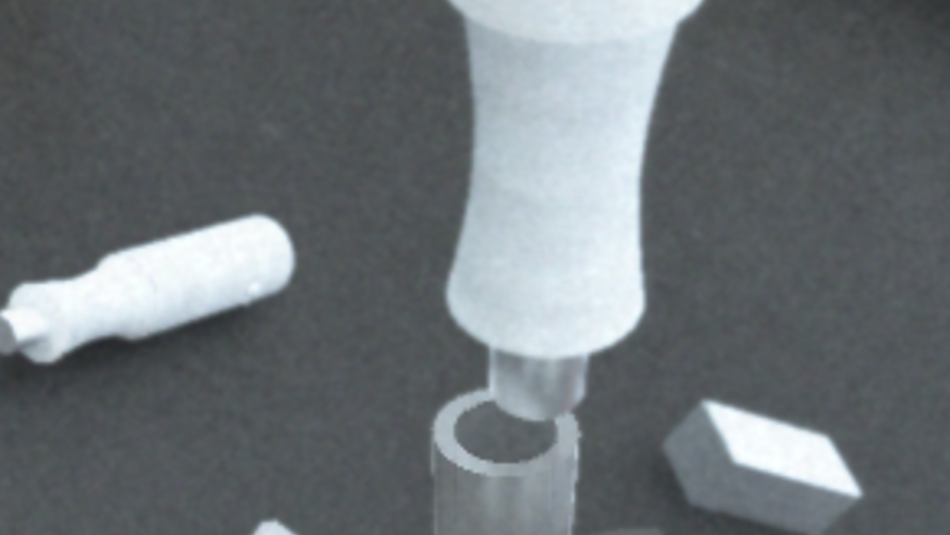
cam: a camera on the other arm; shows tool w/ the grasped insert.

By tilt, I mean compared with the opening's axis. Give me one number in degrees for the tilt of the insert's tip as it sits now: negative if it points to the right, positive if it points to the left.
+1.7°
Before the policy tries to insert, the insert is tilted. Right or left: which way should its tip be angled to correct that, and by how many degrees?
Right, 1.7 degrees
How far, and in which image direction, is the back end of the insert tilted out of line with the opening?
1.7° to the right
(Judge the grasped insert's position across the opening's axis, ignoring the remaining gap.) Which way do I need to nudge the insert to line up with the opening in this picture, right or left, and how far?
Left, 2 mm
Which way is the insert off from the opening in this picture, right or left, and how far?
Right, 2 mm
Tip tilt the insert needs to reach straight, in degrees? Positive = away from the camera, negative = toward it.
-3.9°
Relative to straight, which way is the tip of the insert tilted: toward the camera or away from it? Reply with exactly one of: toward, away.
away
